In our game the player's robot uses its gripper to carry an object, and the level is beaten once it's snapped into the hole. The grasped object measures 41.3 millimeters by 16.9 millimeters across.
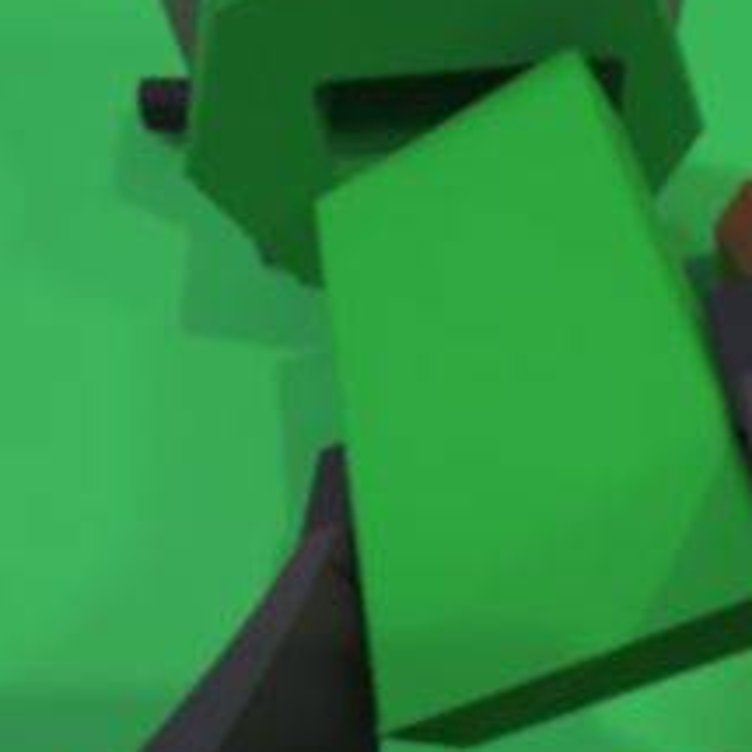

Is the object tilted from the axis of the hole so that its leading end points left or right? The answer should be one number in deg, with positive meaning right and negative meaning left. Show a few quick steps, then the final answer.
Leading end at [468, 167]
50 mm back along its center line: [553, 485]
If it were straight, that would be at [511, 498]
The difference has a component of 43.0 px right
At about 9.29 px/mm, that's 43.0 / 9.29 = 4.6 mm
Its rear end leans asin(4.6 / 50) = 5° that way, so its leading end points left
Answer: -5
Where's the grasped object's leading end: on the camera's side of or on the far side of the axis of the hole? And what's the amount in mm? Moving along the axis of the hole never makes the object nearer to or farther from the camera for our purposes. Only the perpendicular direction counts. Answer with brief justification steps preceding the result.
Leading end at [468, 167], hole at [473, 121]
Gap along the axis ≈ 7.4 mm
Pushed straight in, it lands at [463, 130]
Its miss has a component of 8.2 px away from the camera
Scale that way ≈ 5.5 px/mm
Offset = 8.2 / 5.5 = 1.5 mm
Answer: 1.5 mm to the far side
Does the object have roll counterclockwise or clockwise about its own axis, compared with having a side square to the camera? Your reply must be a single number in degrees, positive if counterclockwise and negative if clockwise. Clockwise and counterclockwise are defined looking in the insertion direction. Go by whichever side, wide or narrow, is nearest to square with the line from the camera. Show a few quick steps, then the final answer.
Across its leading end, its midline runs from [348, 238] to [601, 89]
Square to the camera, that would run from [323, 207] to [613, 128]
So it's rolled about 20° counterclockwise
Answer: +20
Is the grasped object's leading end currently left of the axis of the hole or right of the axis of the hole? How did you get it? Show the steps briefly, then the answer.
Leading end at [468, 167], hole at [473, 121]
Gap along the axis ≈ 7.4 mm
Pushed straight in, it lands at [463, 130]
Its miss has a component of 11.0 px left
Scale that way ≈ 7.07 px/mm
Offset = 11.0 / 7.07 = 1.6 mm
Answer: Left
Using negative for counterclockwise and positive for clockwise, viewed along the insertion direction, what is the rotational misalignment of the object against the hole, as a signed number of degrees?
-28°
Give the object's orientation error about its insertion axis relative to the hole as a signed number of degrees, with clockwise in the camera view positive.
-28°
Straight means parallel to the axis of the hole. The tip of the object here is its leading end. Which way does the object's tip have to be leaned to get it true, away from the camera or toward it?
Toward
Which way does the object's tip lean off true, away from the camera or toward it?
Away
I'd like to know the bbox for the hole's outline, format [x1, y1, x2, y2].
[308, 55, 627, 180]
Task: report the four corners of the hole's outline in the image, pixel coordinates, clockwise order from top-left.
[308, 81], [627, 55], [614, 155], [333, 180]
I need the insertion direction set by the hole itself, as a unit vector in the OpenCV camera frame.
[-0.12, -0.84, 0.52]
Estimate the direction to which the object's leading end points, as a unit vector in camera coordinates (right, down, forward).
[-0.21, -0.81, 0.54]
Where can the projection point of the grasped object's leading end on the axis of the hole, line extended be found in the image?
[478, 158]
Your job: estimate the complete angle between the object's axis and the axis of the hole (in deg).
6
